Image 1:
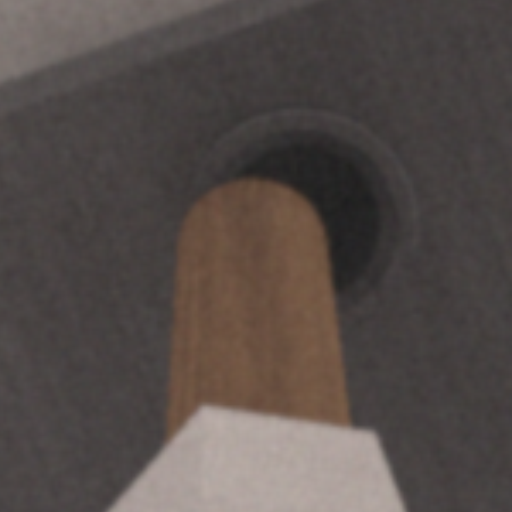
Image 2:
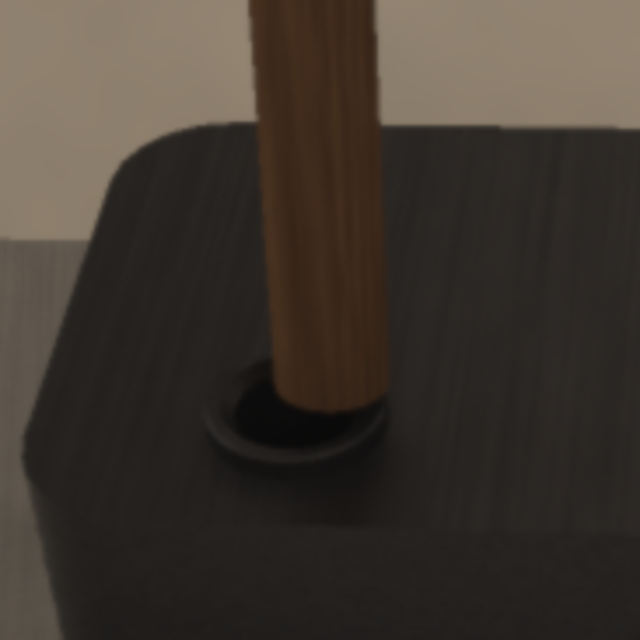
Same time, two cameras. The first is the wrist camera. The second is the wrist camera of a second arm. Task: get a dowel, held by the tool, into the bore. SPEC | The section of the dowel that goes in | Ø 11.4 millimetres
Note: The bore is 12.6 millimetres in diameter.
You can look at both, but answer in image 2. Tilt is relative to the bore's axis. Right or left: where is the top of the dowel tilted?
right

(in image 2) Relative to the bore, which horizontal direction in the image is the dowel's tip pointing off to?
Left

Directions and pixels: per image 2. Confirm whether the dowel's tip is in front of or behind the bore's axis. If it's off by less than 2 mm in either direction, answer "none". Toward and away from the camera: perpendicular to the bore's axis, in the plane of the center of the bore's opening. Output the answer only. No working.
none

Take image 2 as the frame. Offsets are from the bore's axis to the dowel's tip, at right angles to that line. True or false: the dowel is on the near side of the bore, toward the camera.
True

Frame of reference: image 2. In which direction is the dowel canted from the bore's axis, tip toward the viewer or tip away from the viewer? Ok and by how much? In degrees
7.3° toward

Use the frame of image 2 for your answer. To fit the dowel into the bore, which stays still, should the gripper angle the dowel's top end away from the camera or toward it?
Angle the top end 7.3 degrees toward the camera.
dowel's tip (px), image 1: (252, 250)
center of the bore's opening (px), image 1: (300, 226)
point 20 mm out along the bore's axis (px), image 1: (301, 274)
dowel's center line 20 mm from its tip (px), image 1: (255, 339)
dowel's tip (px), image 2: (333, 381)
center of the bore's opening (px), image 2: (295, 400)
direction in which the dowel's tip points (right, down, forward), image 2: [0.01, 0.78, 0.62]
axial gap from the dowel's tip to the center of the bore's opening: 2.4 mm
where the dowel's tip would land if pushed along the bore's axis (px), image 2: (335, 400)
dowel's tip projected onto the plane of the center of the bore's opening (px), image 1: (252, 245)

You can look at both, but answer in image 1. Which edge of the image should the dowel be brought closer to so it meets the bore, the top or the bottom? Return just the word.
top

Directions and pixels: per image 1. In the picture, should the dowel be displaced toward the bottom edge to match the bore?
No
